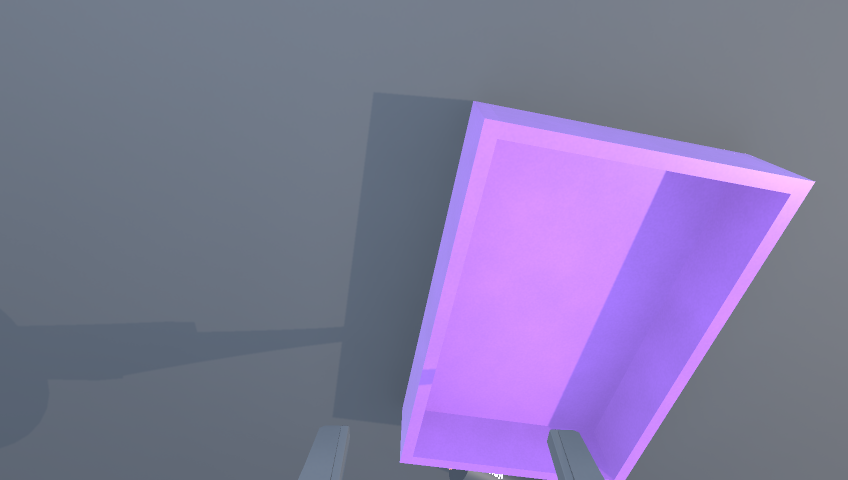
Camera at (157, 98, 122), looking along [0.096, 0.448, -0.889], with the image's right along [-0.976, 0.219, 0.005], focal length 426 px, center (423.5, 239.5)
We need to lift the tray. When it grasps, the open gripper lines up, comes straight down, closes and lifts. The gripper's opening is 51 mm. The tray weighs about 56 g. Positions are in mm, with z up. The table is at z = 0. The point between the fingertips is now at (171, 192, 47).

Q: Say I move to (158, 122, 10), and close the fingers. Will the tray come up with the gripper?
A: No.
